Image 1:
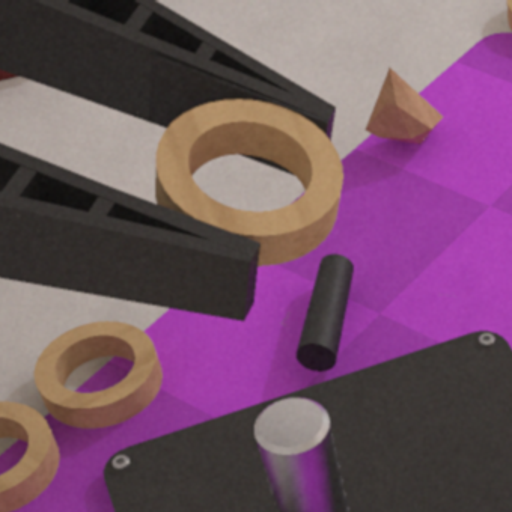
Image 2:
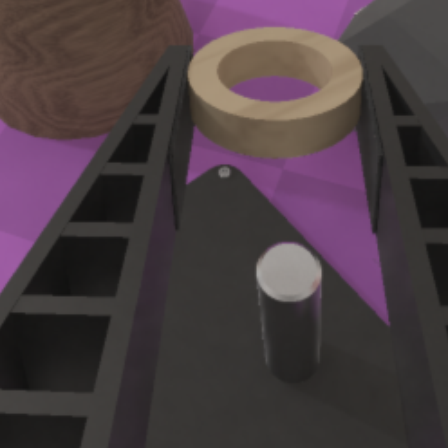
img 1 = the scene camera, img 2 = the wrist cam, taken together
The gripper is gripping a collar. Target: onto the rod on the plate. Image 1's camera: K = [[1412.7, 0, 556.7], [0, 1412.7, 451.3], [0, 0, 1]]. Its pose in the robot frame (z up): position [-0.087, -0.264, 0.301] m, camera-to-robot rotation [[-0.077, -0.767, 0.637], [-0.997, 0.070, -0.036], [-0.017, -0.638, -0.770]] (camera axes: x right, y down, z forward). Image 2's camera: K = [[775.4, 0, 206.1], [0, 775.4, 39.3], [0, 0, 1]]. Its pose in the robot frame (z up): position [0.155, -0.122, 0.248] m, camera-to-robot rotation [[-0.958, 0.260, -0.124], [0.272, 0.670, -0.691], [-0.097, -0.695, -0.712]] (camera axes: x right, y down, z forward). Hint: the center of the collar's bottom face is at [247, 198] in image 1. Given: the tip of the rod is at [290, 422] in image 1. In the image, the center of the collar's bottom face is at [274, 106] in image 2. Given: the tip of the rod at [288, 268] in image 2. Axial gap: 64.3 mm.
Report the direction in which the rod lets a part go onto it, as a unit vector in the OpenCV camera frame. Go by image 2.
[0.10, 0.70, 0.71]
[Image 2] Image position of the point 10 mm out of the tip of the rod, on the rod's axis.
[287, 249]
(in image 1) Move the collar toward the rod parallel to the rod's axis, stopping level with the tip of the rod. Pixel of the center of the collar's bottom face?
[300, 419]
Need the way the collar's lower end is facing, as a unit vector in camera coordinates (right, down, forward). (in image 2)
[0.05, 0.87, 0.50]
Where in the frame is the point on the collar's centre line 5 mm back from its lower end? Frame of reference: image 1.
[249, 179]
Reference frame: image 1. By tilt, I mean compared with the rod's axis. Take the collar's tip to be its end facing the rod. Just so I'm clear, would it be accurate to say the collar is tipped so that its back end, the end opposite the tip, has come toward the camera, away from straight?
Yes
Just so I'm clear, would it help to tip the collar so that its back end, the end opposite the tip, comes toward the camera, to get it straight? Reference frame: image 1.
No
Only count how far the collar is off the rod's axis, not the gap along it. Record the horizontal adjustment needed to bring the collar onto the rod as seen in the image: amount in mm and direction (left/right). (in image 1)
2.3 mm left
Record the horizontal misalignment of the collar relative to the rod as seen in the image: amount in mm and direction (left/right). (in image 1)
2.3 mm right
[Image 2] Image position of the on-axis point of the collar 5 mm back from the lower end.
[274, 85]
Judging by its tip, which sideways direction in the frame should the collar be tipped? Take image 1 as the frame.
Right
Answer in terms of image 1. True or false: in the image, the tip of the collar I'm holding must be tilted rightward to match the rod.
True
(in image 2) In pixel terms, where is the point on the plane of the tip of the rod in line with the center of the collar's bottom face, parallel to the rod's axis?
[282, 262]
